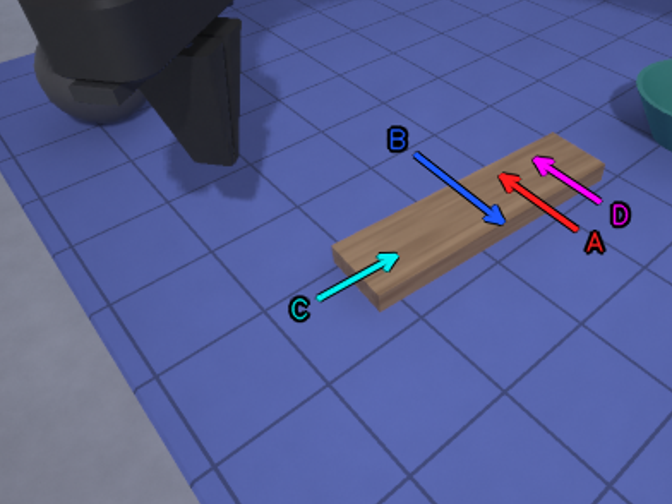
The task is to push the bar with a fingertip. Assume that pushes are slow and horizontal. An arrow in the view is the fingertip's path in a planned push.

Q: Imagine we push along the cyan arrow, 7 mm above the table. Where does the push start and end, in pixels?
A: From (319, 298) to (395, 256)

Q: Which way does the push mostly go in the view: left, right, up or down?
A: right

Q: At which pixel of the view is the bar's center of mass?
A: (478, 209)

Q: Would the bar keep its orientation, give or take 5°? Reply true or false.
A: true
